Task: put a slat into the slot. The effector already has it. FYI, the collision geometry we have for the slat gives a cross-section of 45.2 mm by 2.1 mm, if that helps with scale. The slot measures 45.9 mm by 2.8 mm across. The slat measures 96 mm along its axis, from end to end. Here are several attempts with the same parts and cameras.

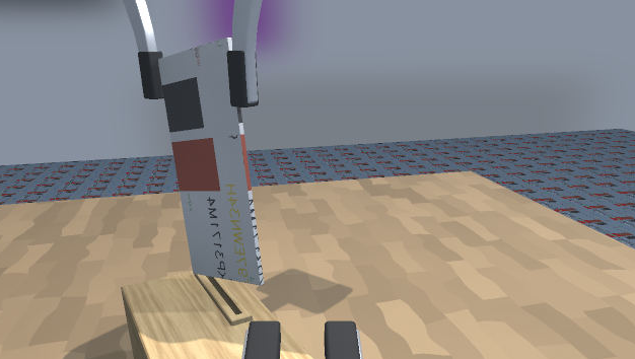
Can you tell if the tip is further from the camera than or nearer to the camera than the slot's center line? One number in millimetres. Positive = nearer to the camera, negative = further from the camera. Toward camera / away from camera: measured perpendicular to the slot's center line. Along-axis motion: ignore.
-2
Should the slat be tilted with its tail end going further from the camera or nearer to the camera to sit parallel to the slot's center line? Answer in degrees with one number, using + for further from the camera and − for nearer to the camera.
-10
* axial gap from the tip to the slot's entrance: 4 mm

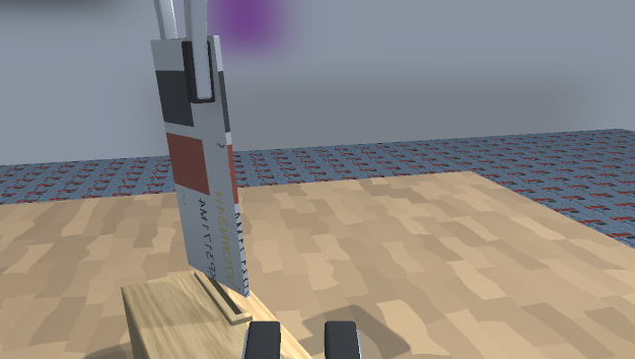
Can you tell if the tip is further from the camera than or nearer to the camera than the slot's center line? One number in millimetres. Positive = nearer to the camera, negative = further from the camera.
+2
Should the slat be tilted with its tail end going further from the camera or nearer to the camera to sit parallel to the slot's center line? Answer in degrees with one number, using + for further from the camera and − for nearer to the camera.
0
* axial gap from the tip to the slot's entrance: 7 mm

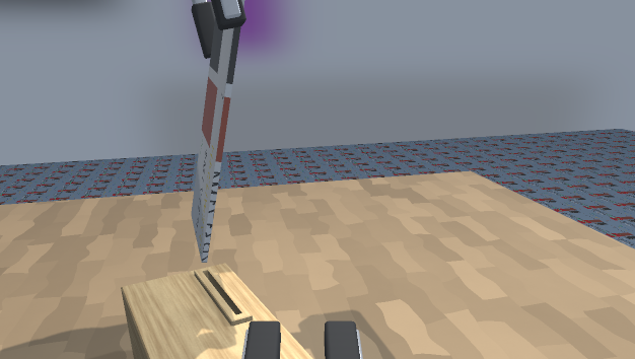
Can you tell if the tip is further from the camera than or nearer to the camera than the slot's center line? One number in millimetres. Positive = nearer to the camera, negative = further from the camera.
+2
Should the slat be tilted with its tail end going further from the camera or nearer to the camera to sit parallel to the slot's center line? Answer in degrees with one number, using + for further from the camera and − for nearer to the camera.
+4
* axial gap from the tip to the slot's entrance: 27 mm

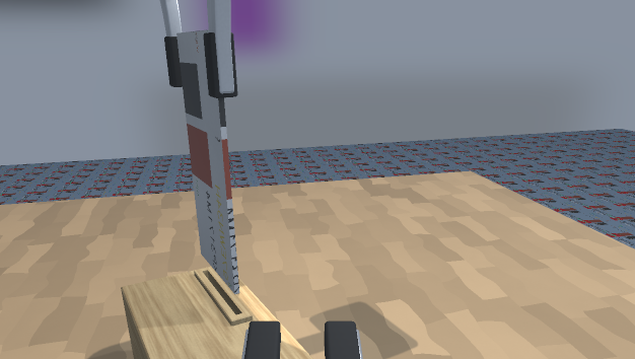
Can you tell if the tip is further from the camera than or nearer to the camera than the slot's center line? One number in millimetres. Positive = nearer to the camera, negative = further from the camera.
0
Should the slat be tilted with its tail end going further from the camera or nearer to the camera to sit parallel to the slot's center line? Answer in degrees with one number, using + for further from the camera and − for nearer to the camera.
0
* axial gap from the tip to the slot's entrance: 9 mm

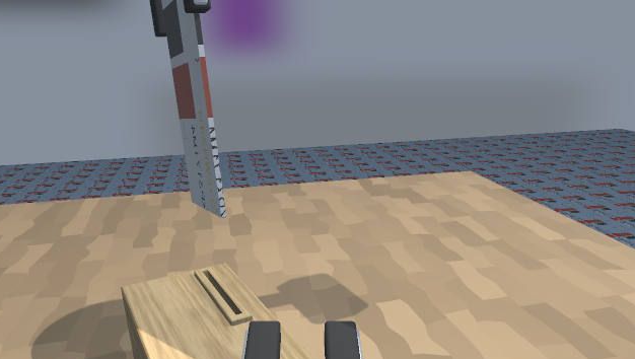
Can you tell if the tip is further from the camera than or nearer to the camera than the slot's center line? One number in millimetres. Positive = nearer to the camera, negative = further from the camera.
-15
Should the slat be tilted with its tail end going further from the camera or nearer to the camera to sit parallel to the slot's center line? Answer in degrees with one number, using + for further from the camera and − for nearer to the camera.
-7
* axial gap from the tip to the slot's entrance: 33 mm

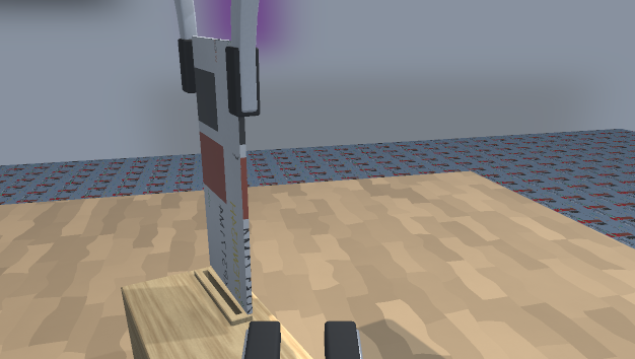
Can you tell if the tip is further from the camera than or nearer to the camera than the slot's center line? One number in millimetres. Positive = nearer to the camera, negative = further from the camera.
+10
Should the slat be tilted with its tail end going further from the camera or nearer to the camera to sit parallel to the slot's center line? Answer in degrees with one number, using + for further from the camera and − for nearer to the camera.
+3
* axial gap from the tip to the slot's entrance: 6 mm

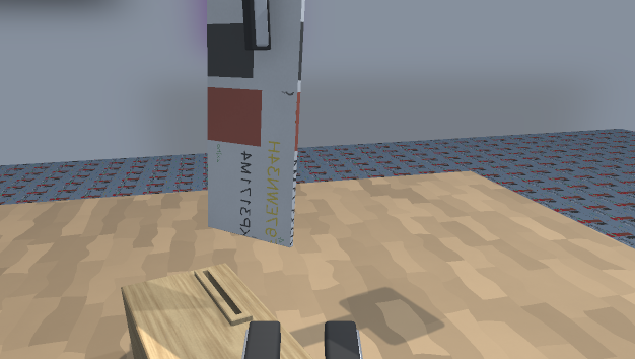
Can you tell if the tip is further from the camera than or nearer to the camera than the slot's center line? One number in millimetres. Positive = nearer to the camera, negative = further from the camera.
-4
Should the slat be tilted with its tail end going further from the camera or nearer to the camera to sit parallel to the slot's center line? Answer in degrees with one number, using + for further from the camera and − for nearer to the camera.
-4
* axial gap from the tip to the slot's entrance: 23 mm

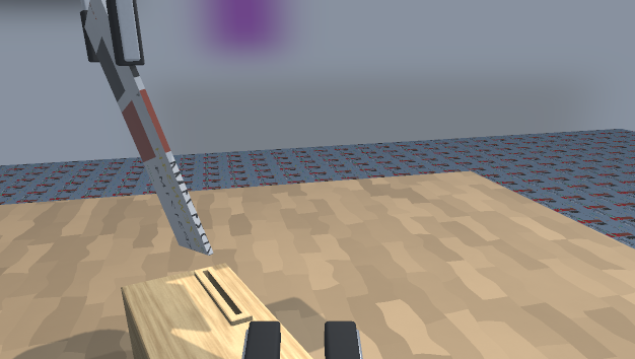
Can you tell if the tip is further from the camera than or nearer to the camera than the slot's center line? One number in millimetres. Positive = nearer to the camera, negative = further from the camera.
+7
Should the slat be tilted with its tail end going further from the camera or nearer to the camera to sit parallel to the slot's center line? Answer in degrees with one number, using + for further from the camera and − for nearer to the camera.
-11
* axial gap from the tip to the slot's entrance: 24 mm
